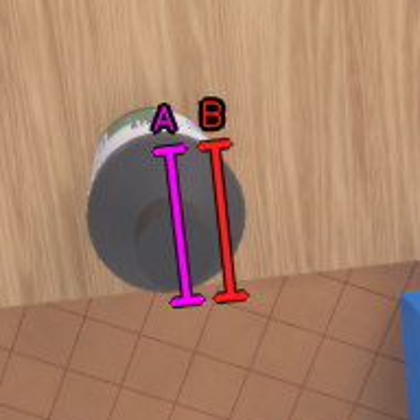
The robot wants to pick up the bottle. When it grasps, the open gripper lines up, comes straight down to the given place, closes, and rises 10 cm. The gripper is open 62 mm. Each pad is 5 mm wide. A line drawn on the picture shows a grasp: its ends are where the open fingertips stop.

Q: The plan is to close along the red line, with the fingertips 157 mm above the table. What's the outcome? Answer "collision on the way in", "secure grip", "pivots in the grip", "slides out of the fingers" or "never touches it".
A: slides out of the fingers
